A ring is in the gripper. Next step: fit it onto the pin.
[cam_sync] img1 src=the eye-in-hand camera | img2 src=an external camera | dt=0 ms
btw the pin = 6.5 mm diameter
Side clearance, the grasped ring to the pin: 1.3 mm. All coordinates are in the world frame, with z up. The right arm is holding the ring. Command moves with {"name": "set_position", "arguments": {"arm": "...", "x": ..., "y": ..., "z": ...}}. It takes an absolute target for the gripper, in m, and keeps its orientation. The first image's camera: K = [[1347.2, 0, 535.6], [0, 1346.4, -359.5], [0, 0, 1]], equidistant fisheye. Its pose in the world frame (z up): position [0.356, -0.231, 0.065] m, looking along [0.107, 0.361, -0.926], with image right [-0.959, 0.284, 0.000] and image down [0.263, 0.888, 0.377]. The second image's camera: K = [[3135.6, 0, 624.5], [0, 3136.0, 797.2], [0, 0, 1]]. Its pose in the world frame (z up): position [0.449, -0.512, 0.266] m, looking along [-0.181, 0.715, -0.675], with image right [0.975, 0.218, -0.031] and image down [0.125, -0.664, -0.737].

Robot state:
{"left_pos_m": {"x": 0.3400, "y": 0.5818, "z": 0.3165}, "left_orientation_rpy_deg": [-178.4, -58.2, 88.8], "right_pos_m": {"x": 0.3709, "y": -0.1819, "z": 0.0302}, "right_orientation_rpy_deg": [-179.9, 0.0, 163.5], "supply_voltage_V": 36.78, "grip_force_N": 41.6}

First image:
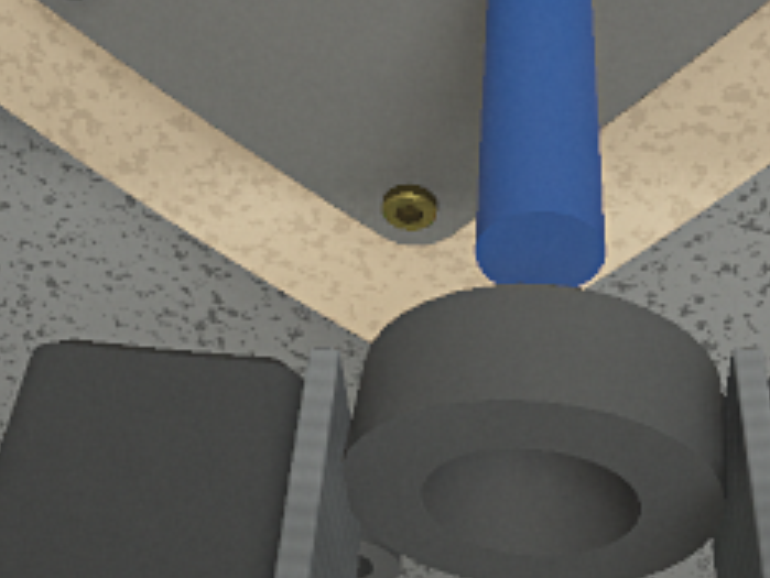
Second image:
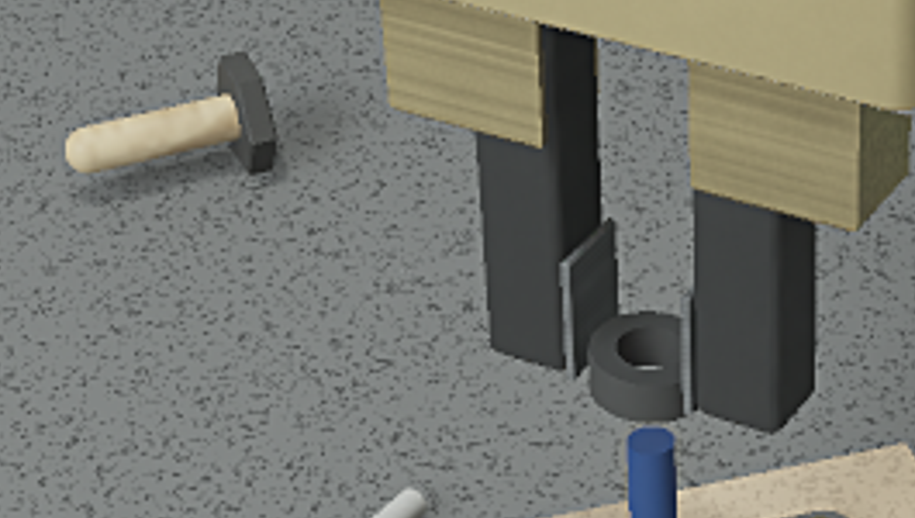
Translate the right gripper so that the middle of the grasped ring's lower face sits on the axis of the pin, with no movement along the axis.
{"name": "set_position", "arguments": {"arm": "right", "x": 0.3710, "y": -0.1819, "z": 0.0302}}
